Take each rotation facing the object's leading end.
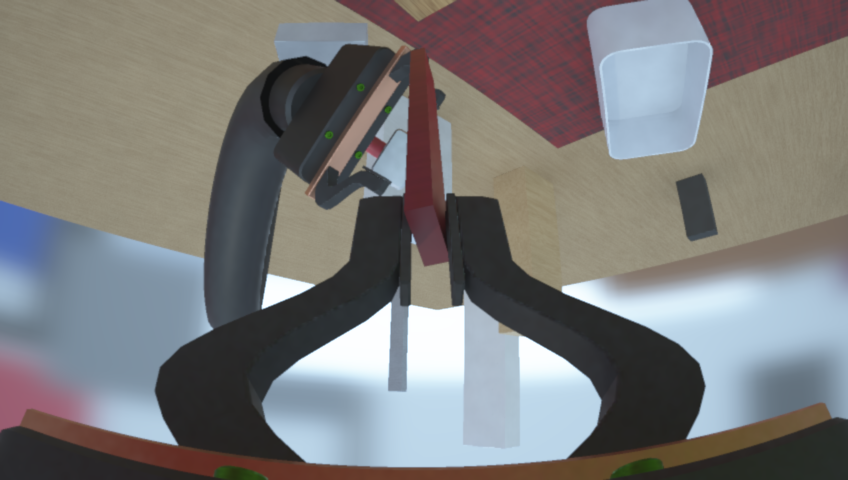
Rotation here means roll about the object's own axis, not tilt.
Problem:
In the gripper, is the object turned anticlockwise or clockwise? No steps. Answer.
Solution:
Clockwise
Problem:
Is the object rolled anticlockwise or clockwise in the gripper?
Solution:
Clockwise
